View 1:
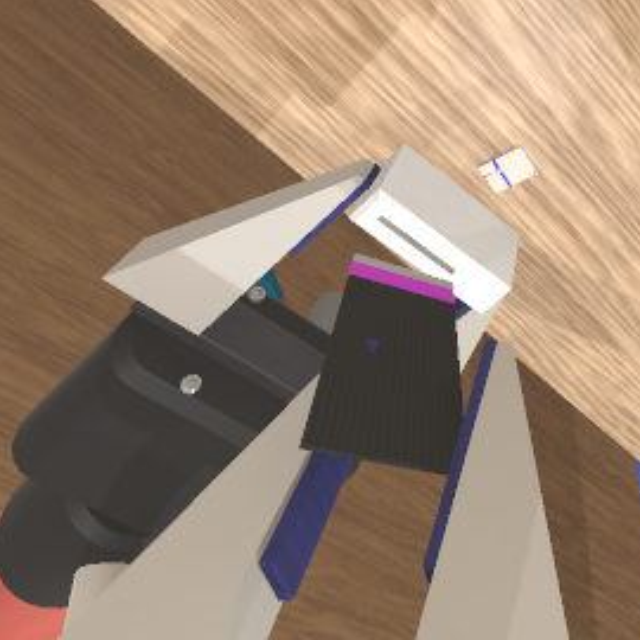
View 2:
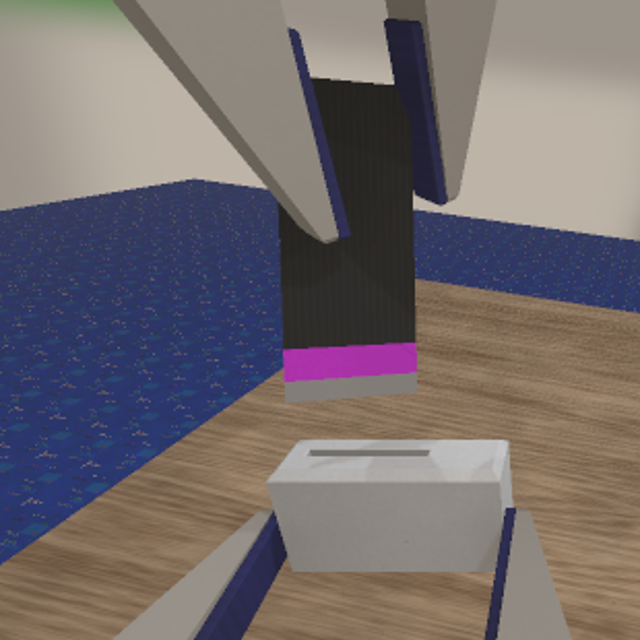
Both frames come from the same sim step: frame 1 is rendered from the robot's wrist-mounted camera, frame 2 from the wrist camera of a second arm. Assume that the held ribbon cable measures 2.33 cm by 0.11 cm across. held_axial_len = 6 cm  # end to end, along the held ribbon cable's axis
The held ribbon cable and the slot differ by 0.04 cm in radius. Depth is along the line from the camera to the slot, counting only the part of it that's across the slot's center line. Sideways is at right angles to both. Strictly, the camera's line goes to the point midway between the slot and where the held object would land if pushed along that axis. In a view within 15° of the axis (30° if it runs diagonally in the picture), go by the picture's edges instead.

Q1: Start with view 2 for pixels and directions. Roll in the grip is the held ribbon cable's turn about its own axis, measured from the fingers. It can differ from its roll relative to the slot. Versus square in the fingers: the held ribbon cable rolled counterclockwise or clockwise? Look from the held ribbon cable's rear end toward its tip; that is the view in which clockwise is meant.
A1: Clockwise
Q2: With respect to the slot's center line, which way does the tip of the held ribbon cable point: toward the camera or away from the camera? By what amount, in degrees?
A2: Toward, 16.8°
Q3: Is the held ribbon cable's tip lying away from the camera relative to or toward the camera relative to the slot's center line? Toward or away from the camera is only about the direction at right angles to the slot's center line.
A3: Away
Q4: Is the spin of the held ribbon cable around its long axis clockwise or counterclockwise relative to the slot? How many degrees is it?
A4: Counterclockwise, 18.7°
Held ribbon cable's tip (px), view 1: (404, 270)
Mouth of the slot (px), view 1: (417, 246)
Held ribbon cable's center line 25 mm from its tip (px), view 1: (399, 327)
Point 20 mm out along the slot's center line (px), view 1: (394, 303)
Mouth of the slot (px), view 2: (367, 452)
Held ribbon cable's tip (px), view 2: (354, 397)
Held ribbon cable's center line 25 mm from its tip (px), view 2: (350, 267)
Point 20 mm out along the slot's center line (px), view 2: (350, 365)
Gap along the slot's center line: 11.8 mm
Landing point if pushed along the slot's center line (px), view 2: (363, 446)
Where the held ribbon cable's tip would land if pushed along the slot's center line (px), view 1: (417, 238)
